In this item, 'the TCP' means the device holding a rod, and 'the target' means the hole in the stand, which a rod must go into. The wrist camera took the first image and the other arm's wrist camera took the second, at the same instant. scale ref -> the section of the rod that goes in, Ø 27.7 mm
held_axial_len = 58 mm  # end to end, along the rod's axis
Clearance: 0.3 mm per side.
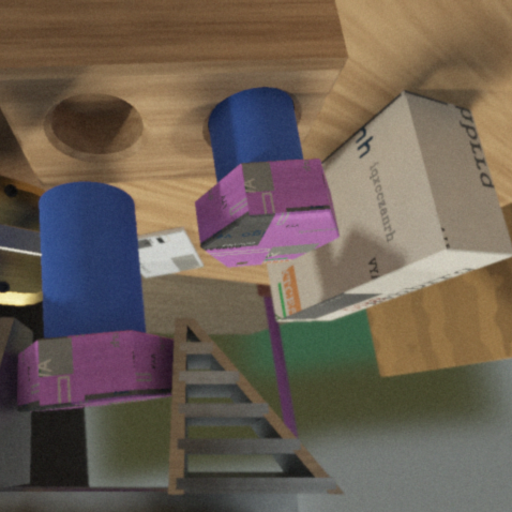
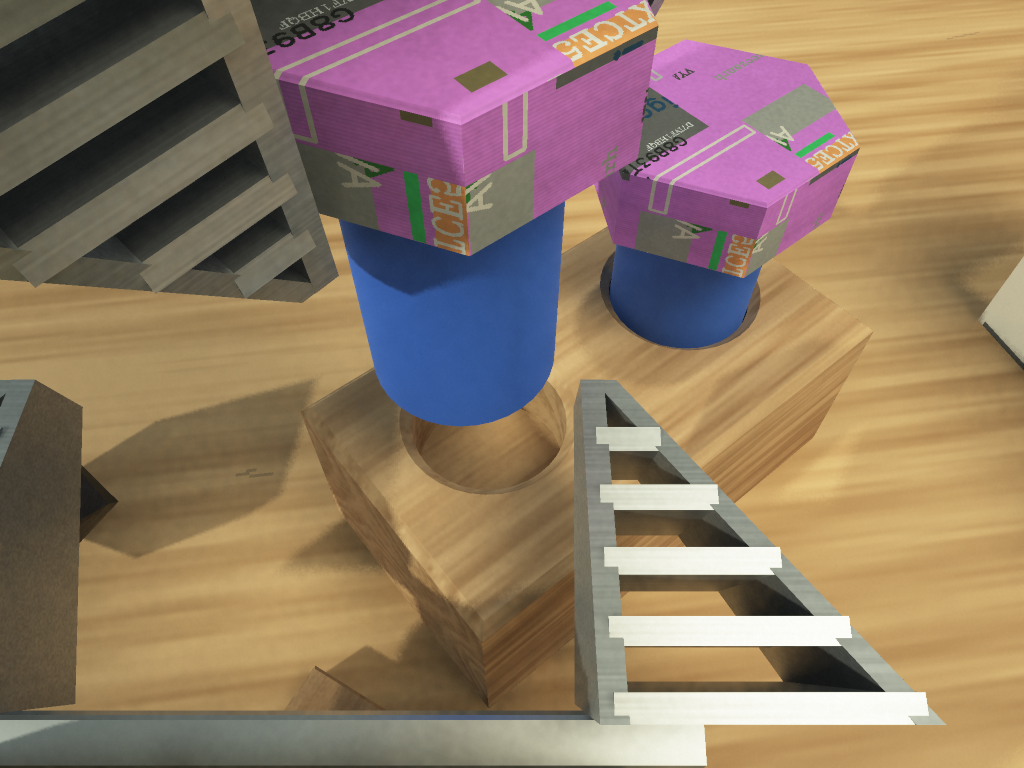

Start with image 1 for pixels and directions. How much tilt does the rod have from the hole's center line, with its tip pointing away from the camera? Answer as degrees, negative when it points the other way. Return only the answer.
-1

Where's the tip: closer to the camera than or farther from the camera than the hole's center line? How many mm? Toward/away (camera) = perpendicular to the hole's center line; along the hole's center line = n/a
1.7 mm farther

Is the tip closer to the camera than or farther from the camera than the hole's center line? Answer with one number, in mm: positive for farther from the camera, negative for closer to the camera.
1.7
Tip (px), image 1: (88, 206)
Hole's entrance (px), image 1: (98, 132)
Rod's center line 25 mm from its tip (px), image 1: (93, 286)
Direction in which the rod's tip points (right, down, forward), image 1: [-0.11, -0.97, 0.20]
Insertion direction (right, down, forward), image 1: [-0.12, -0.97, 0.21]
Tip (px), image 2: (464, 349)
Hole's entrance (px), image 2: (488, 414)
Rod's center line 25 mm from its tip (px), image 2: (454, 231)
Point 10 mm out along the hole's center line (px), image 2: (487, 382)
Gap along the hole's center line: 24.3 mm
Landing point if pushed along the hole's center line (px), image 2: (471, 433)
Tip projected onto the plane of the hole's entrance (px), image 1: (83, 135)

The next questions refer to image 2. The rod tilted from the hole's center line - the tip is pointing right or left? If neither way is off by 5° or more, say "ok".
ok
